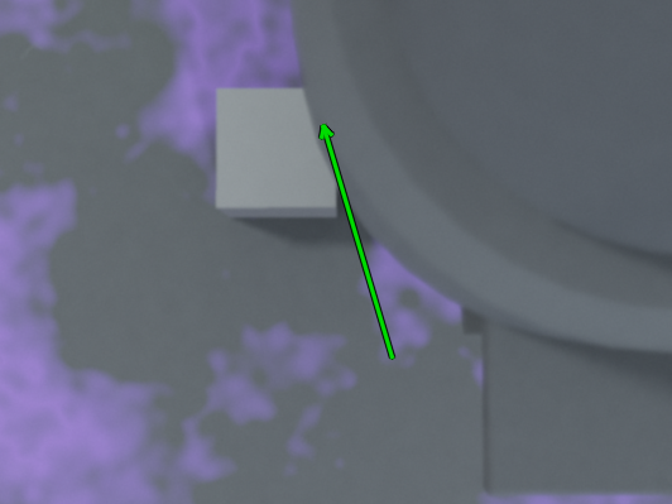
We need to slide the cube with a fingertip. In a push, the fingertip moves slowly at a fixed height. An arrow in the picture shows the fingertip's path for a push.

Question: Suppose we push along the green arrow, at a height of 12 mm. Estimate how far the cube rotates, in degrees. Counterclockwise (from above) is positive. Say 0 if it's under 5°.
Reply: 60
